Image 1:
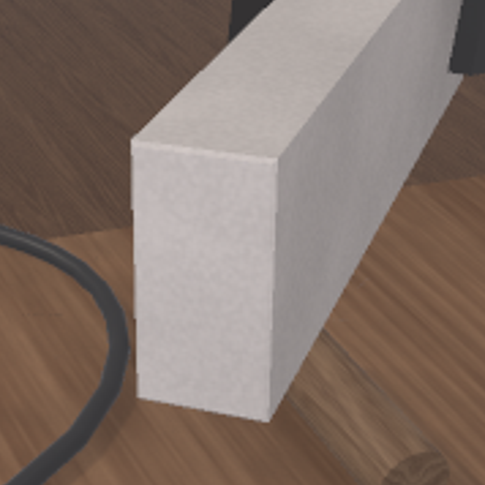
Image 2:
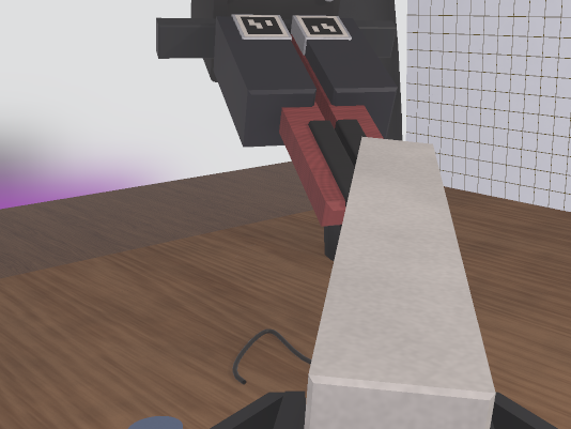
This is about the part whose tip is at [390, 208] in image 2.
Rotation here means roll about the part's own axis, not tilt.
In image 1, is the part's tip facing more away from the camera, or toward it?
Toward
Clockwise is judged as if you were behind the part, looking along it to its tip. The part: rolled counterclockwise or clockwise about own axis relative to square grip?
Clockwise
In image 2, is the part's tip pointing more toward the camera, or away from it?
Away
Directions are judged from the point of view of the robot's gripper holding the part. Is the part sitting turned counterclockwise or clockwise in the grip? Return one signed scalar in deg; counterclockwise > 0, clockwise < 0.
-5.9
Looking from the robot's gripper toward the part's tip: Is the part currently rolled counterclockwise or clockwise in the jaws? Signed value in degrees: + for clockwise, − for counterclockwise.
+5.9
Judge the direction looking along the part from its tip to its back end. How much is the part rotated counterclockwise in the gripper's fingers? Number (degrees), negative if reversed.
+5.9
